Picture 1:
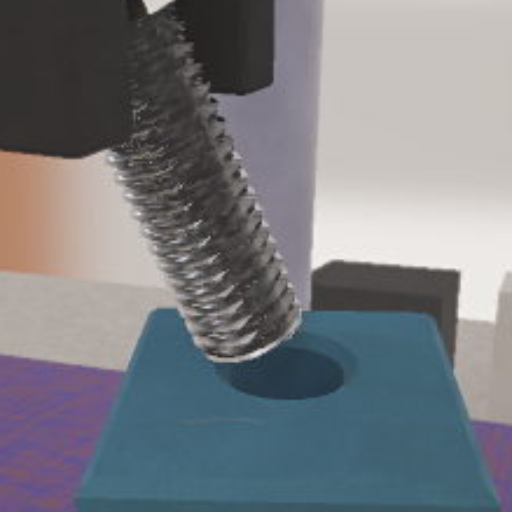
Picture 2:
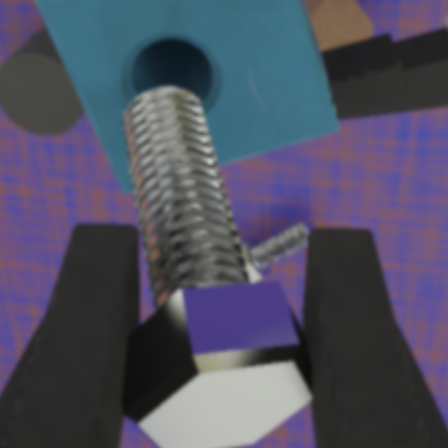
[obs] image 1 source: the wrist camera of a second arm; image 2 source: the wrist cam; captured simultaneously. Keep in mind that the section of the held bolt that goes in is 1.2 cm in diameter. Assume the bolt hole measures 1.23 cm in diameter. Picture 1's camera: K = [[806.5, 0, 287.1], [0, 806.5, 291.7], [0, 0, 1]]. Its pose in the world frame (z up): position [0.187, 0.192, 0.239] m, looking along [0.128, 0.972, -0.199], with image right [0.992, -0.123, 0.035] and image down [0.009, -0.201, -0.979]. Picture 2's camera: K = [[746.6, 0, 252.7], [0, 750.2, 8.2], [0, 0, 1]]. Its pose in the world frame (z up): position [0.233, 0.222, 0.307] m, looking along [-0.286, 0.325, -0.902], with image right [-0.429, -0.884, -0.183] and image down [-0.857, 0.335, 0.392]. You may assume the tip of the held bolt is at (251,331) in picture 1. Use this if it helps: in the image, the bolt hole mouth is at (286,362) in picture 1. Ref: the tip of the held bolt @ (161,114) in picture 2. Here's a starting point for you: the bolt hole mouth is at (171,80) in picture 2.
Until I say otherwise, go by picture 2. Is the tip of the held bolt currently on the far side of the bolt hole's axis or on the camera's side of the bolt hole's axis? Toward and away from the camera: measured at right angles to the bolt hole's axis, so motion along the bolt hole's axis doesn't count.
far side
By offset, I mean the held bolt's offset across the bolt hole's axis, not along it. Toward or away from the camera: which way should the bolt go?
Toward the camera
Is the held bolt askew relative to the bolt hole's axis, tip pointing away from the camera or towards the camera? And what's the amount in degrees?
towards, 14°
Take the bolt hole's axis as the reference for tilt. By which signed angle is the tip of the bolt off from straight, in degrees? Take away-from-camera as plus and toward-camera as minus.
-14°
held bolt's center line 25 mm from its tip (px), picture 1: (154,117)
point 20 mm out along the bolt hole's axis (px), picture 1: (289,175)
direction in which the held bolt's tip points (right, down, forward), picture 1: [0.33, 0.81, 0.49]
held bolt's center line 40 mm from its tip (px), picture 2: (222,380)
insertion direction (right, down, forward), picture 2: [-0.02, -0.35, 0.94]
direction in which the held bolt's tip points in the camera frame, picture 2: [-0.25, -0.59, 0.76]
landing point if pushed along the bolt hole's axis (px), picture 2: (163,107)
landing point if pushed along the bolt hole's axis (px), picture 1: (251,349)
